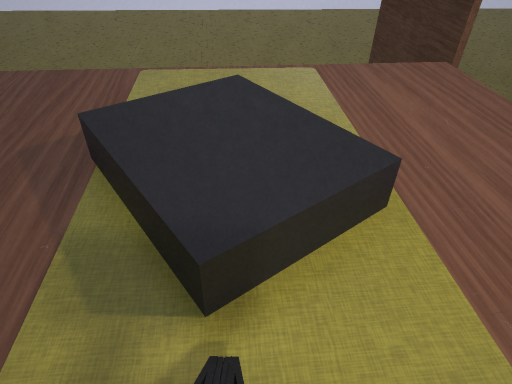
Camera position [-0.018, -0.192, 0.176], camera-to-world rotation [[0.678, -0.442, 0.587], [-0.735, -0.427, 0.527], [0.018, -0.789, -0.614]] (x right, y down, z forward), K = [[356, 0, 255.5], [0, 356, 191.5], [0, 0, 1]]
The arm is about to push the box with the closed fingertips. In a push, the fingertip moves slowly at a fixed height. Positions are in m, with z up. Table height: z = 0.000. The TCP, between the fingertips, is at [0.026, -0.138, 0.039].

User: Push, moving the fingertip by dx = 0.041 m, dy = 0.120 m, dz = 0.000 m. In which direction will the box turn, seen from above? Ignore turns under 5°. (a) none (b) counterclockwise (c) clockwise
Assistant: a

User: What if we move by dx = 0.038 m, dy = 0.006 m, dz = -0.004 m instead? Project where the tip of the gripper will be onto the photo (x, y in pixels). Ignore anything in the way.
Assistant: [273, 298]

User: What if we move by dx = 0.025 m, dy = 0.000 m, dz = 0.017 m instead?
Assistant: [267, 294]

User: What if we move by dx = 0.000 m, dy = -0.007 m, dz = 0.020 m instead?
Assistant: [235, 347]

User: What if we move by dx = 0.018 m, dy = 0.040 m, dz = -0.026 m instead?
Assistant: [198, 310]

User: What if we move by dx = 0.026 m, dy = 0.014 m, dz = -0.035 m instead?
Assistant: [244, 340]
